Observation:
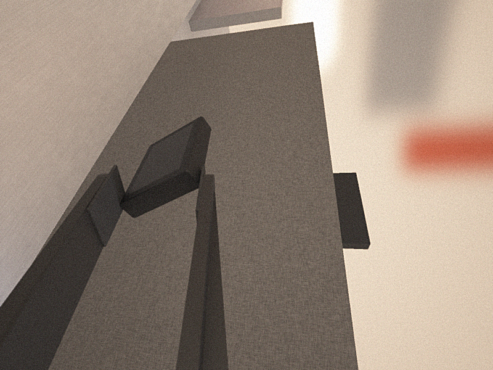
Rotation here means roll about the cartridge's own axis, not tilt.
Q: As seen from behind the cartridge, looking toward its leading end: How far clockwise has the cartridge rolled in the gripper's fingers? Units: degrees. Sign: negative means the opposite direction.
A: -32
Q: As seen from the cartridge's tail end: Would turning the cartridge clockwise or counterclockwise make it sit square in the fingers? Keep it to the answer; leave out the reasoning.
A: Clockwise
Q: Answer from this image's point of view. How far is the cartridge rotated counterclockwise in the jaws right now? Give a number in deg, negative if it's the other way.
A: 32
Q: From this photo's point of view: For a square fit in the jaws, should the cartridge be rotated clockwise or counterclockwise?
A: Clockwise
